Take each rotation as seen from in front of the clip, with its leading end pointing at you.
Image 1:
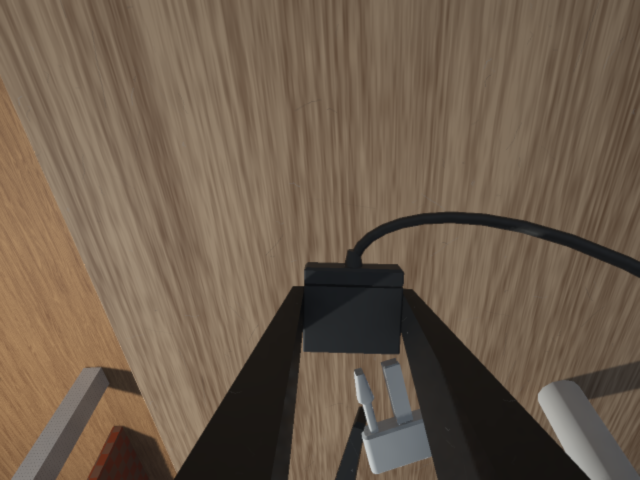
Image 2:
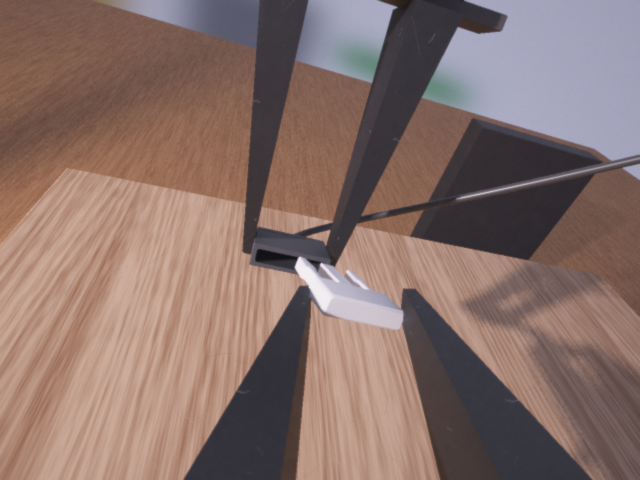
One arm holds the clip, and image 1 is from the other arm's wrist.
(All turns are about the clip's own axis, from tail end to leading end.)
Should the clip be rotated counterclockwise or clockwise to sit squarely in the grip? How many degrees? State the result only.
Clockwise, 23°
